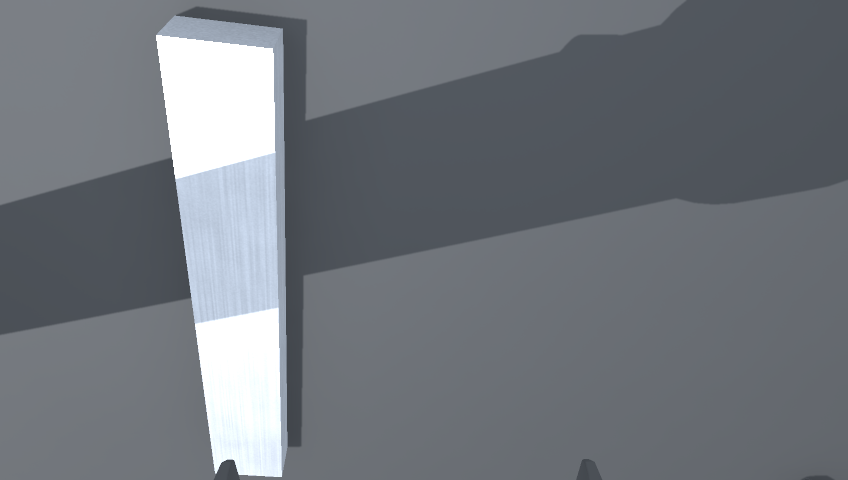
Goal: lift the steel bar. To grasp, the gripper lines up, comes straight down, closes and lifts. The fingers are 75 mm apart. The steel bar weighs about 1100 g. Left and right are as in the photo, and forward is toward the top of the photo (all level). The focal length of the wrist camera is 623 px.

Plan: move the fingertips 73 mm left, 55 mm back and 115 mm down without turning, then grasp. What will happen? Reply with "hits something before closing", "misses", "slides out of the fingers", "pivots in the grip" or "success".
success
